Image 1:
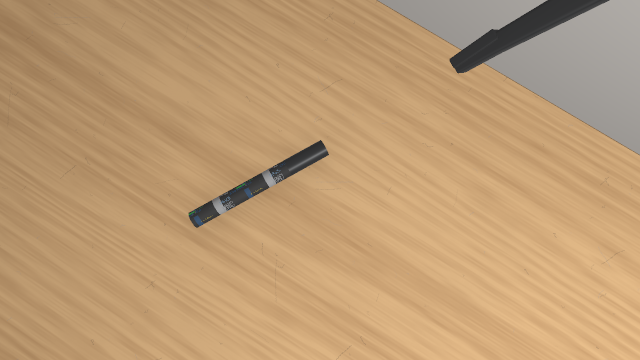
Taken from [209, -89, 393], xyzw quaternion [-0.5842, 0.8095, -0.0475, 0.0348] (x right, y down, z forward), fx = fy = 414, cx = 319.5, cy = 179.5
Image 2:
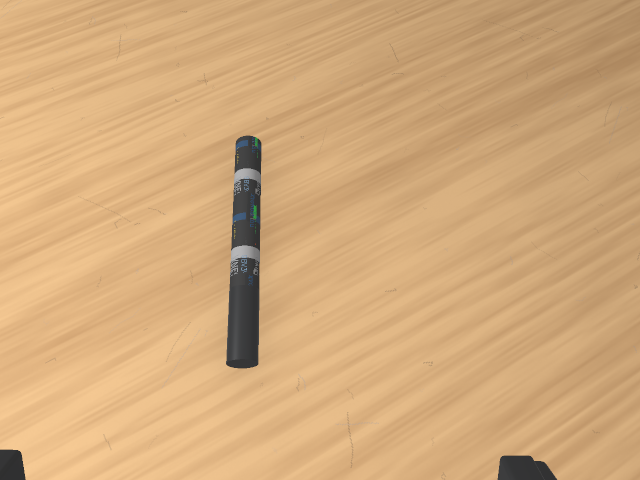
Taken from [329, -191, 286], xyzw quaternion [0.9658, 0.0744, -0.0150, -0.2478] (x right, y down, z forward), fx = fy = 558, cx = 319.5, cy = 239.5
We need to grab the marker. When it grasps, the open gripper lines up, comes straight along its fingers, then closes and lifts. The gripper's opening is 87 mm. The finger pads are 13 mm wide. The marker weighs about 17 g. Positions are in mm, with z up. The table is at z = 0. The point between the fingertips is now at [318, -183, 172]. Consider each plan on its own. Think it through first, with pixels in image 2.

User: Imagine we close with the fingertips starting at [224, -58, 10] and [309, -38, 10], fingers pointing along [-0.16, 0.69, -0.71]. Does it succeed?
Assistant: Open fingertips: [166, 244] and [322, 235]
Their height above the table: 10 mm
Way in: clear.
The fingers overlap it by 14 mm from their tips.
Width at the pads: 15 mm
Once gripped, the pads press on it head-on.
Weight: about 17 g
Center of mass: [245, 242]
The pads can hold that.
Answer: Yes

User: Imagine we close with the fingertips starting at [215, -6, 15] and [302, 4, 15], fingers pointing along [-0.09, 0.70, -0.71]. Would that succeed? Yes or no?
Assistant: Open fingertips: [174, 164] and [320, 168]
Their height above the table: 15 mm
Way in: clear.
The fingers overlap it by 9 mm from their tips.
Width at the pads: 15 mm
Once gripped, the pads press on it about 15° from head-on.
Weight: about 17 g
Center of mass: [245, 242]
The pads can hold that.
Answer: Yes

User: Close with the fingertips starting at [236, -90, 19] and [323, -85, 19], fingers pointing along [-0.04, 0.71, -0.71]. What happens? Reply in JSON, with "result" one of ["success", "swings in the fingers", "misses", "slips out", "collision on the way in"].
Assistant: Open fingertips: [167, 295] and [336, 310]
Their height above the table: 19 mm
Way in: clear.
The fingers overlap it by 3 mm from their tips.
They meet a corner or a slope.
That's too steep for friction to hold.
Answer: {"result": "slips out"}
